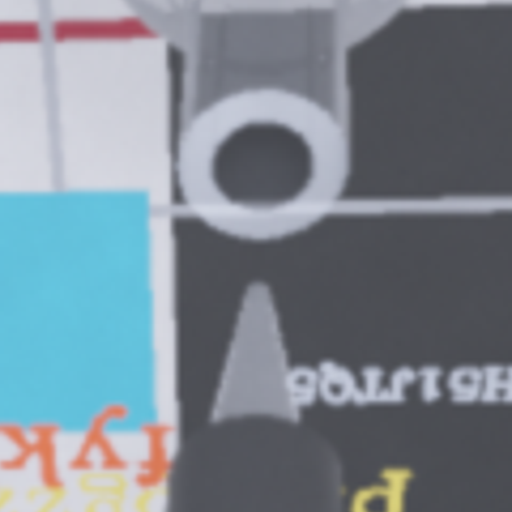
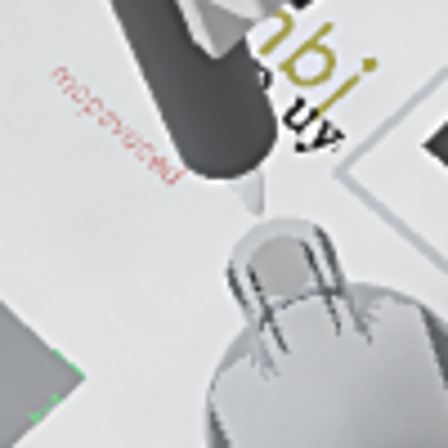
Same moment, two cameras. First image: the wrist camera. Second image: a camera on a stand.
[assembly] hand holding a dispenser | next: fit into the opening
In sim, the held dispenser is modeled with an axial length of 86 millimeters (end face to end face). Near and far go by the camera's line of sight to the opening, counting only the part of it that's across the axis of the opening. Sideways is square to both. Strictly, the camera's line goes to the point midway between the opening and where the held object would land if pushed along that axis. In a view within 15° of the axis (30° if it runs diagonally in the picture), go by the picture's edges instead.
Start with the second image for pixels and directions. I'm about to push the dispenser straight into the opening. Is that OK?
Yes. It's lined up and straight, so guide it straight in.
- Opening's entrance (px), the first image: (262, 166)
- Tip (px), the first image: (258, 291)
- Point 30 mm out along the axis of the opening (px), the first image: (257, 350)
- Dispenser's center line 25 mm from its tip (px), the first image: (254, 463)
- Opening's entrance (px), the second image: (281, 266)
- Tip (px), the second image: (258, 211)
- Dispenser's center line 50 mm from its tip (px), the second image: (197, 63)
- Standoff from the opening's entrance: 21.2 mm
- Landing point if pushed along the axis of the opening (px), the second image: (281, 266)
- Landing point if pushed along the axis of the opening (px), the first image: (261, 165)
